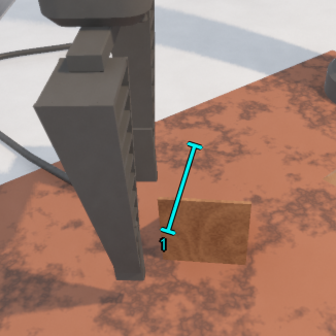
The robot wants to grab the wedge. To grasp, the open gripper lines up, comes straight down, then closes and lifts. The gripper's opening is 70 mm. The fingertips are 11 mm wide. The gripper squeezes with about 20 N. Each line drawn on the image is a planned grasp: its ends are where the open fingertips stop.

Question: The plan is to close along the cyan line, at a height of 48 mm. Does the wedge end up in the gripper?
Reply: No.
